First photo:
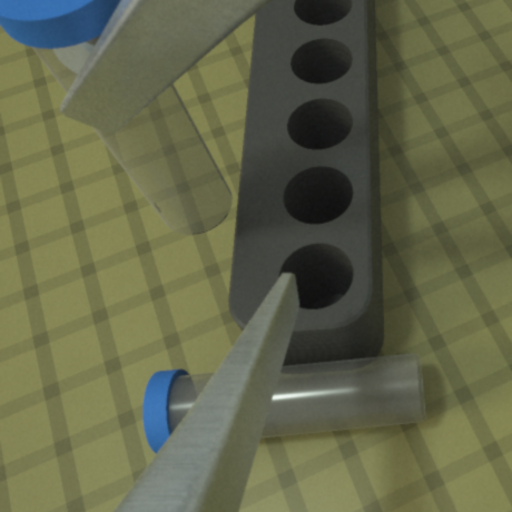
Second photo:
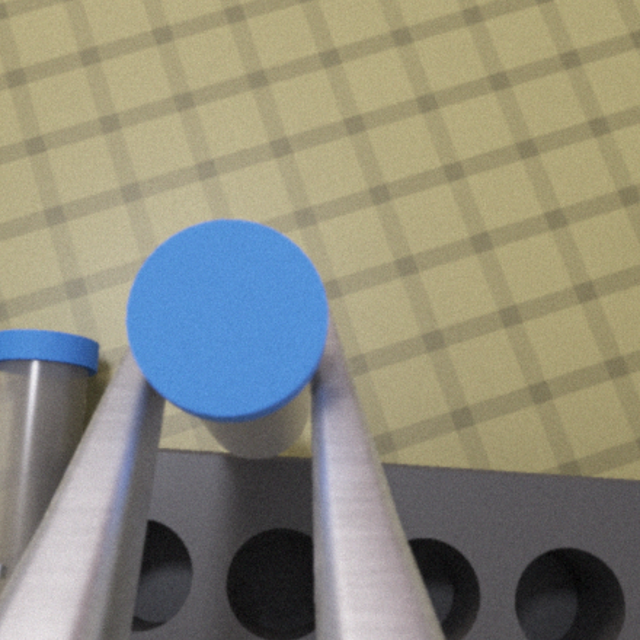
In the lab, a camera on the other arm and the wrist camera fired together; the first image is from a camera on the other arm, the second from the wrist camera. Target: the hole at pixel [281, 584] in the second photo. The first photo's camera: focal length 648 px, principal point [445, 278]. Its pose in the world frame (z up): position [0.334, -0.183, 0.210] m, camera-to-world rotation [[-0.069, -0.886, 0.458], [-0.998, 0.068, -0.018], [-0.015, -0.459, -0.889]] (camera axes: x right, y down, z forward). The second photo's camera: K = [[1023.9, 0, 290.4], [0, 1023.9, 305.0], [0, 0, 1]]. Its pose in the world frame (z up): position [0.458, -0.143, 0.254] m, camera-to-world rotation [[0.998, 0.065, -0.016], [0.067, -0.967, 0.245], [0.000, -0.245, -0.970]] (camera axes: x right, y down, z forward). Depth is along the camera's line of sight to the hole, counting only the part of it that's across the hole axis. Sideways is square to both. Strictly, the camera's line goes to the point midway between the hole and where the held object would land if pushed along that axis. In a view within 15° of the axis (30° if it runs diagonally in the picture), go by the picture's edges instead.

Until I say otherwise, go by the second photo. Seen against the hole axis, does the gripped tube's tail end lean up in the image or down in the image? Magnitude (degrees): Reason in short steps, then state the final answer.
Tip at [256, 407]
50 mm back along its center line: [242, 361]
If it were straight, that would be at [246, 359]
The difference has a component of 1.8 px down in the image
At about 6.25 px/mm, that's 1.8 / 6.25 = 0.3 mm
Its tail end leans asin(0.3 / 50) = 0° that way
So: 0°
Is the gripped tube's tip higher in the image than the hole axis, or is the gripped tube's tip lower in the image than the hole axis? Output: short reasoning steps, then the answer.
Tip at [256, 407], hole at [281, 584]
Gap along the axis ≈ 8.5 mm
Pushed straight in, it lands at [258, 413]
Its miss has a component of 171.3 px up in the image
Scale that way ≈ 4.87 px/mm
Offset = 171.3 / 4.87 = 35.2 mm
So: Higher
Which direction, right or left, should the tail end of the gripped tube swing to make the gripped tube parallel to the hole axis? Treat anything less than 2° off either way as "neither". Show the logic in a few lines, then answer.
Tip at [256, 407]
50 mm back along its center line: [242, 361]
If it were straight, that would be at [246, 359]
The difference has a component of 4.6 px left
At about 6.36 px/mm, that's 4.6 / 6.36 = 0.7 mm
Its tail end leans asin(0.7 / 50) = 1° that way, so its tip points right
So: neither
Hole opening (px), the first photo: [318, 194]
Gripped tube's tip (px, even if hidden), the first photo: [197, 205]
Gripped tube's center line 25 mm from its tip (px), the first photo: [165, 155]
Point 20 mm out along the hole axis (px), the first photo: [305, 155]
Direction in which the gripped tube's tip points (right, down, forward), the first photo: [0.01, 0.45, 0.89]
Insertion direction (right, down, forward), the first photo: [0.02, 0.46, 0.89]
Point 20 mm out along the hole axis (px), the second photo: [280, 586]
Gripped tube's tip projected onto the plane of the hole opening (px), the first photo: [207, 221]
